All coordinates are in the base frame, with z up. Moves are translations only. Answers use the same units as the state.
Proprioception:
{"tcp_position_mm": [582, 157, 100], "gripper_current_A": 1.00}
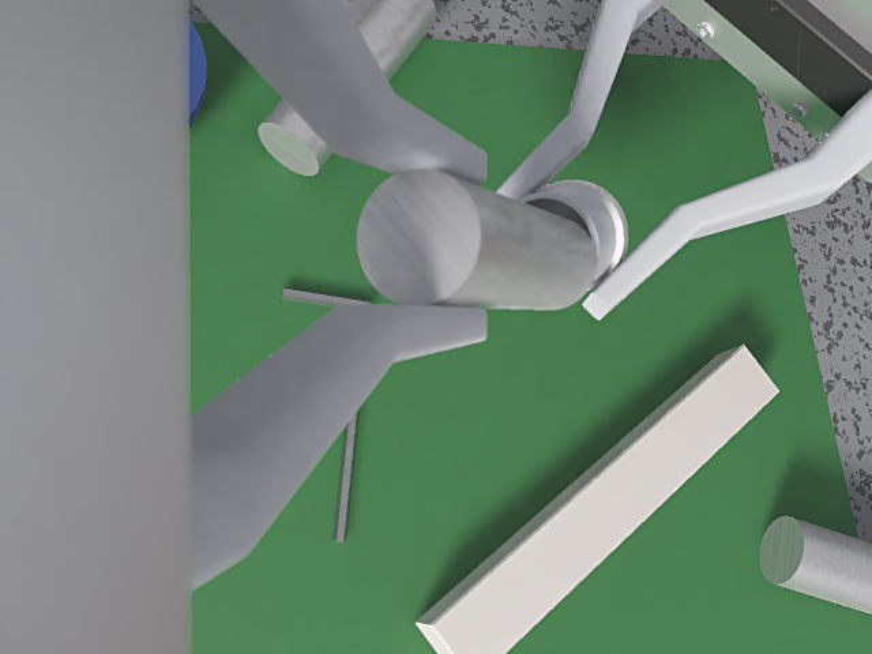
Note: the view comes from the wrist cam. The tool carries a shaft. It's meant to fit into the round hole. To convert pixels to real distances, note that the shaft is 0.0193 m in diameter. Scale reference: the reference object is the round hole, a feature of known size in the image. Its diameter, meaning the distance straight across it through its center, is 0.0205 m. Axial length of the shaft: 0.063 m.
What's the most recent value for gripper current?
1.00 A

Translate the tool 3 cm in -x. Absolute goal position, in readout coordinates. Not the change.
[552, 157, 100]
